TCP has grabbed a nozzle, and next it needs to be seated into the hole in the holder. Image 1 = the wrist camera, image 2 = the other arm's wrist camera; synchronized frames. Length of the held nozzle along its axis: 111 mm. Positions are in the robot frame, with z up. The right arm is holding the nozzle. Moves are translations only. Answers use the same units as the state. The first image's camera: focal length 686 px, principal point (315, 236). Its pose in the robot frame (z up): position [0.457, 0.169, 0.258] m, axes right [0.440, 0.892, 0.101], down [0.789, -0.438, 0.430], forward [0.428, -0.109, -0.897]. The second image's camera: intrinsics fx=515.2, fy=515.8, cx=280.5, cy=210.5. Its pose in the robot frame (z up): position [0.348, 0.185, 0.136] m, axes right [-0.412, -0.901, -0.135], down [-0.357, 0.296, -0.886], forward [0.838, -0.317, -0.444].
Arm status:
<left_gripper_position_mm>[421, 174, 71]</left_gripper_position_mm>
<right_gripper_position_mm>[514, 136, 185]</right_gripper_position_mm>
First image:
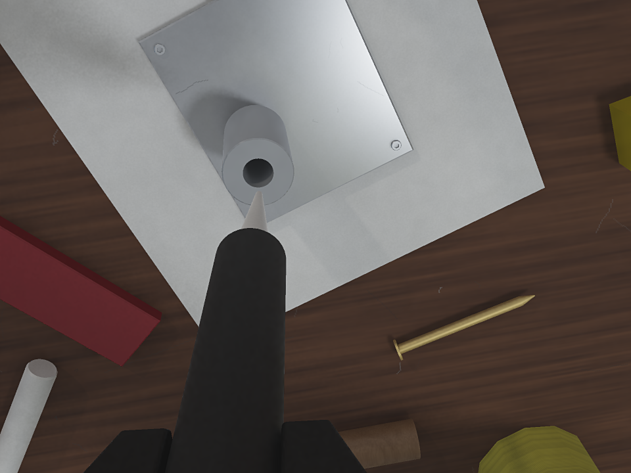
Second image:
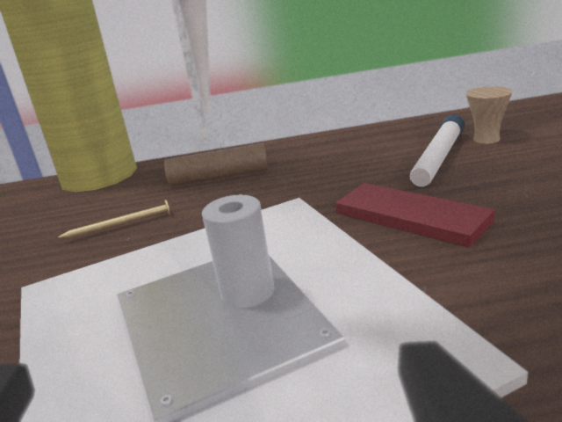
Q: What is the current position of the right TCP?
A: [514, 136, 185]
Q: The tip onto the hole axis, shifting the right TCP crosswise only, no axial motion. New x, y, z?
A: [522, 132, 185]
